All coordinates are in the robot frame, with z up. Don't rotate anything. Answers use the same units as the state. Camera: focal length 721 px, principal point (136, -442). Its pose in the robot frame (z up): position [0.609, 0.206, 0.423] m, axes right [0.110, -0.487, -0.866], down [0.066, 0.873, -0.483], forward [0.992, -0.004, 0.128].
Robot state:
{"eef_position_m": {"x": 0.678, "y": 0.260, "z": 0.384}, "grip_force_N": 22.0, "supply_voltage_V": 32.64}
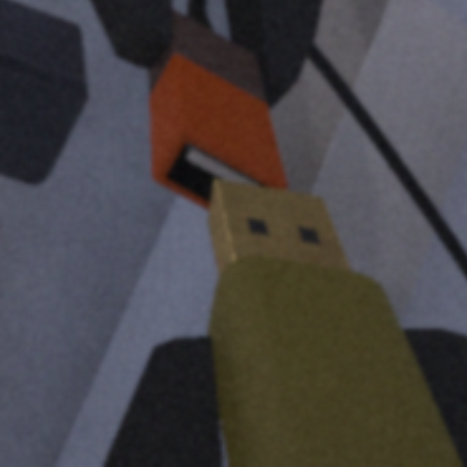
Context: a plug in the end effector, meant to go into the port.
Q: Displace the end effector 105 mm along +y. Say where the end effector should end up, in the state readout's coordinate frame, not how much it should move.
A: {"x": 0.678, "y": 0.365, "z": 0.384}
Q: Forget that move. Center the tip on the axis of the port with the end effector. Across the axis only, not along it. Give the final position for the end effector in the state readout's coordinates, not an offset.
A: {"x": 0.678, "y": 0.267, "z": 0.384}
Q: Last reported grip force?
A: 22.0 N
